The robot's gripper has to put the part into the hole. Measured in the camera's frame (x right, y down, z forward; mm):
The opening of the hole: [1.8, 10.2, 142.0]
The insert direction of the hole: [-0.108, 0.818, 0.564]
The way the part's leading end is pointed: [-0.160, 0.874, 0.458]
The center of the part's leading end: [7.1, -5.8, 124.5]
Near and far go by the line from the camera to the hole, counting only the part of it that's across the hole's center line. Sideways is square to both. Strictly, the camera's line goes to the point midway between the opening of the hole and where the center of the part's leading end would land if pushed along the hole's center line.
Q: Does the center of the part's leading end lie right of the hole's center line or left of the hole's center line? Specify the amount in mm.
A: right, 3 mm
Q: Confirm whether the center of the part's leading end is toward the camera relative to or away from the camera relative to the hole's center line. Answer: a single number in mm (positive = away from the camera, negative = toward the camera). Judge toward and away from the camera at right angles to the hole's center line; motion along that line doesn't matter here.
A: -5
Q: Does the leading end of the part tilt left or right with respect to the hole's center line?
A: left
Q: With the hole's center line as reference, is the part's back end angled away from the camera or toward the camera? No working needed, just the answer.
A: away
